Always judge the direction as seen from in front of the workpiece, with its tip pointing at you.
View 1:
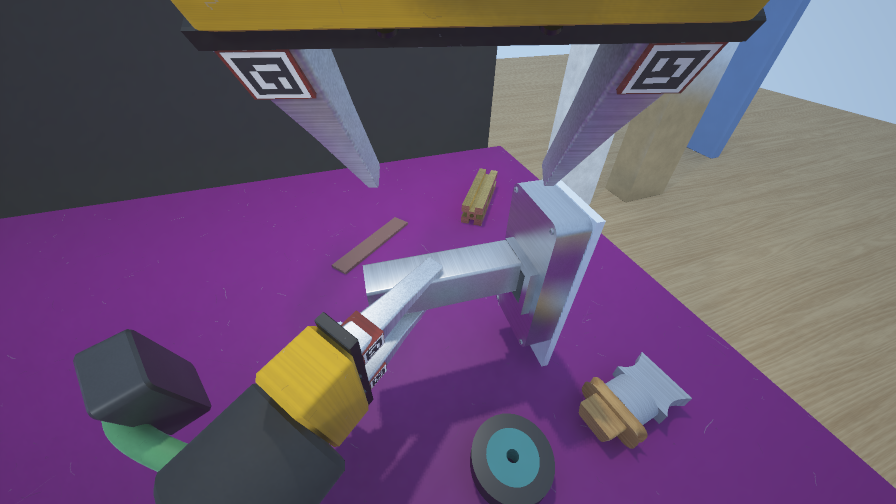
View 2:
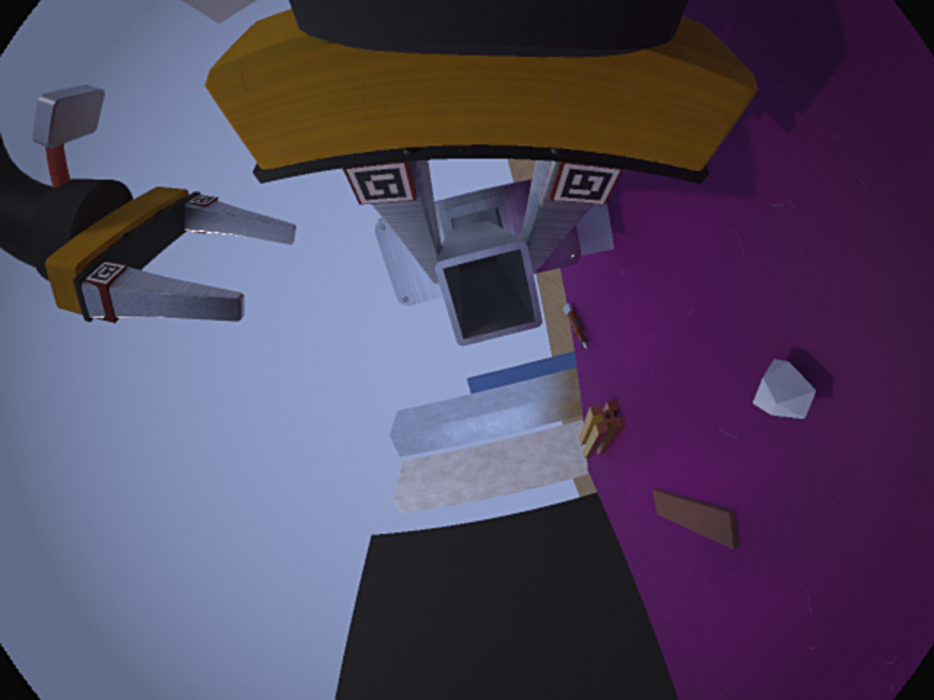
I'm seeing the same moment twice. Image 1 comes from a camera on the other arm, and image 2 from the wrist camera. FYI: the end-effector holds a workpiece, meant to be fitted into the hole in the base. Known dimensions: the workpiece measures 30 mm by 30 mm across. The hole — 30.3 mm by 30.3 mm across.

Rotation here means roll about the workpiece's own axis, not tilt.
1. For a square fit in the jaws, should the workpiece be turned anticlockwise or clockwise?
anticlockwise

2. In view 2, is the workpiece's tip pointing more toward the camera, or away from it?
away
